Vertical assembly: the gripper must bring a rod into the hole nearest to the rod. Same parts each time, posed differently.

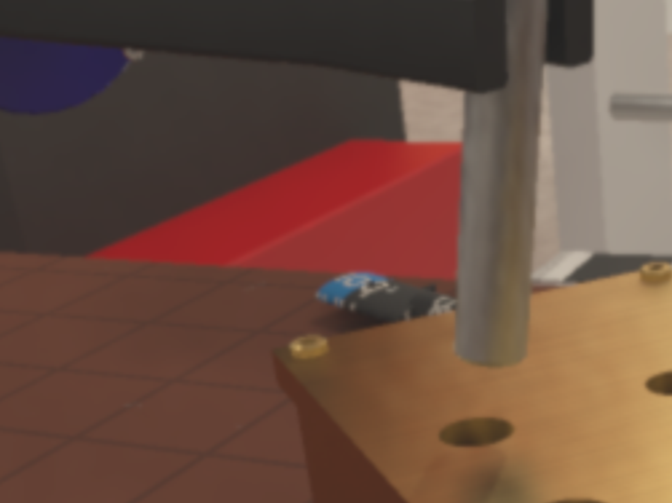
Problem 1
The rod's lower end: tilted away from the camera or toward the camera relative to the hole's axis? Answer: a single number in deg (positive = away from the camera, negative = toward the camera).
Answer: -4

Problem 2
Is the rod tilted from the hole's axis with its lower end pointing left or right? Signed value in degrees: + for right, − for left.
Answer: -8

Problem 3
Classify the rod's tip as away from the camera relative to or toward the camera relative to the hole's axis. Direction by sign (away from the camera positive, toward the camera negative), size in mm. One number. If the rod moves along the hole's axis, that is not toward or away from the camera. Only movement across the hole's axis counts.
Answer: +3.7
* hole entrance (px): [476, 431]

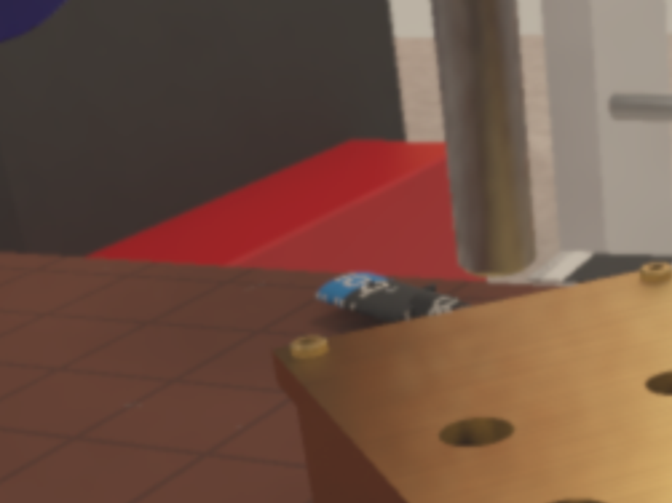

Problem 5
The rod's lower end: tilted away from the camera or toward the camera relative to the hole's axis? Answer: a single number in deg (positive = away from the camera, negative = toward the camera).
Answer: +5

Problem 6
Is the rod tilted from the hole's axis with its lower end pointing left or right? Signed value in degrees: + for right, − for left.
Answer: 0

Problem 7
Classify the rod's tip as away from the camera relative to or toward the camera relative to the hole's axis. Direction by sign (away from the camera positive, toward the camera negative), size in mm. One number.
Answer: -5.0
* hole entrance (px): [476, 431]

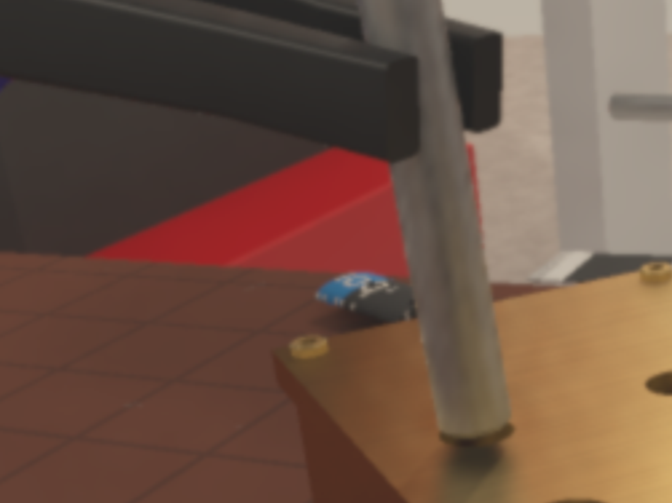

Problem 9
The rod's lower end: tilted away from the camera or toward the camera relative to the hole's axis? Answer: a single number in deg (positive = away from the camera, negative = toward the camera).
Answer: -4

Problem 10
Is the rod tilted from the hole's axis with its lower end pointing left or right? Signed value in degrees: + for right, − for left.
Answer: +4

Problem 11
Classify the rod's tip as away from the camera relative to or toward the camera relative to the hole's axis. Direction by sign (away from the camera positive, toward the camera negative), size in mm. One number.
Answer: -3.5
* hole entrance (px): [476, 431]

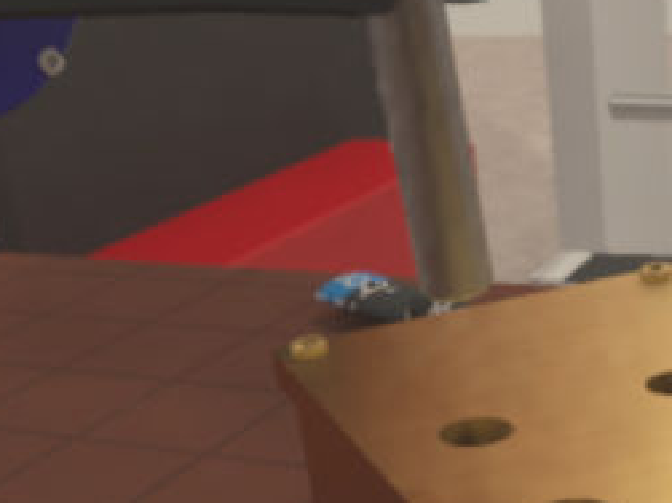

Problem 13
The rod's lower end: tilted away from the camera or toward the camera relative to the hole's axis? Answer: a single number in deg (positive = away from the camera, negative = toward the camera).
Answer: +4

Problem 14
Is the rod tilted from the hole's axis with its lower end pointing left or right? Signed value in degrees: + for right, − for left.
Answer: +4

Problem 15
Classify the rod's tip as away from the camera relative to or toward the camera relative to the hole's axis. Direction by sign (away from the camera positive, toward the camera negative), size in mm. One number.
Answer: +6.3
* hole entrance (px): [476, 431]

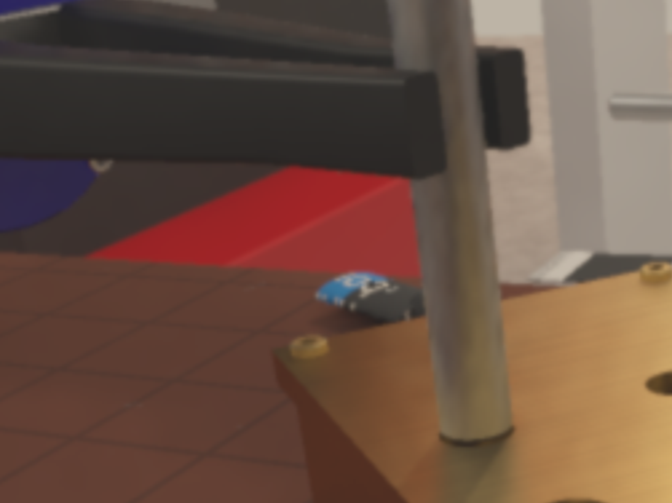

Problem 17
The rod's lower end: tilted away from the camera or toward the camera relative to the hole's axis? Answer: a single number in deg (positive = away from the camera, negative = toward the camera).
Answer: 0

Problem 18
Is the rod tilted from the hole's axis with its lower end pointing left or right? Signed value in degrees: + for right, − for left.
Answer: 0

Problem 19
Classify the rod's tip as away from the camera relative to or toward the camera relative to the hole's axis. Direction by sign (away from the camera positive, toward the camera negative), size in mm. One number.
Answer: -0.1
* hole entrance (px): [476, 431]

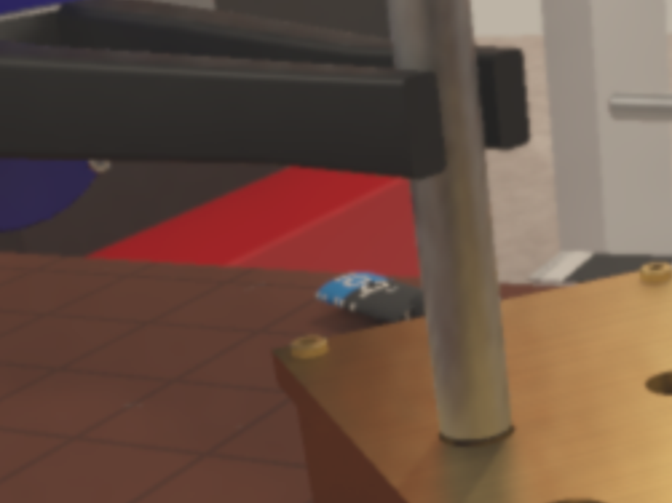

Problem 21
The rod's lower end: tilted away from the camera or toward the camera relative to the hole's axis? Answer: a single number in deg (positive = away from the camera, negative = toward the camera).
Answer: 0

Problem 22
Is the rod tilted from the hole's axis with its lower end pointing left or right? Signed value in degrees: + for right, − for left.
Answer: 0

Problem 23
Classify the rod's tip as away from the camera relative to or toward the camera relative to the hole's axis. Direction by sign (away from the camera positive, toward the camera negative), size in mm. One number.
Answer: 0.0
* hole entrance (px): [476, 431]

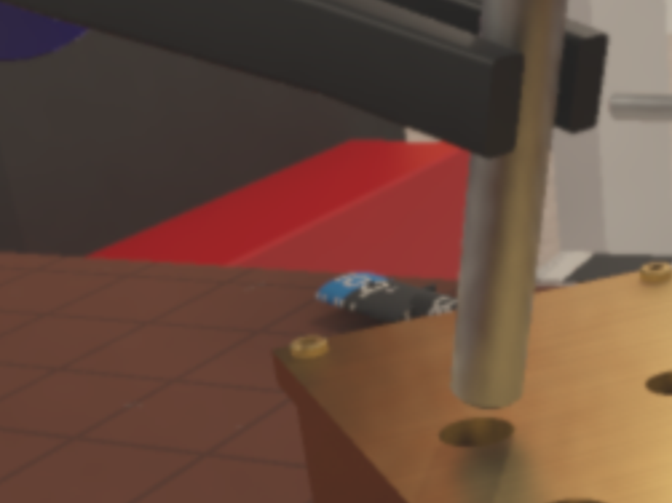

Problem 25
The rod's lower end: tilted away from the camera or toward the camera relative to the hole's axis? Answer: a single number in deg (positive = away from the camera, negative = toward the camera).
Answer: +8

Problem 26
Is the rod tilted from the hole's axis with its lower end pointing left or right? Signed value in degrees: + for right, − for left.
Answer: -10

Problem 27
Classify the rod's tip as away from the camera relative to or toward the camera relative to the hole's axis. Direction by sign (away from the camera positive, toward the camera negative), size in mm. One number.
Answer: +3.2
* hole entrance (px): [476, 431]

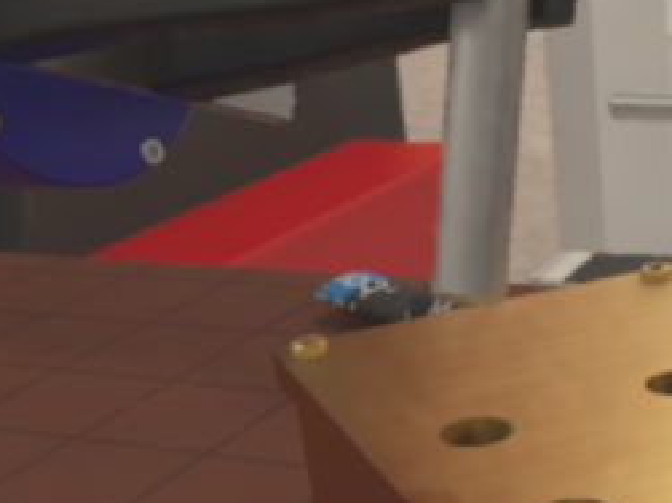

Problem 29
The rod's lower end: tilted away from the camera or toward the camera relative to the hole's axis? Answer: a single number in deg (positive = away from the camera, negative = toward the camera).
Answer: -19

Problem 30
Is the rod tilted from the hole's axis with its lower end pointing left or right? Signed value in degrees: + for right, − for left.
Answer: -11

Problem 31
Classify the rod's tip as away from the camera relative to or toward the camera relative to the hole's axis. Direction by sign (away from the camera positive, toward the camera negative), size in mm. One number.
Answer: +1.8
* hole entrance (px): [476, 431]
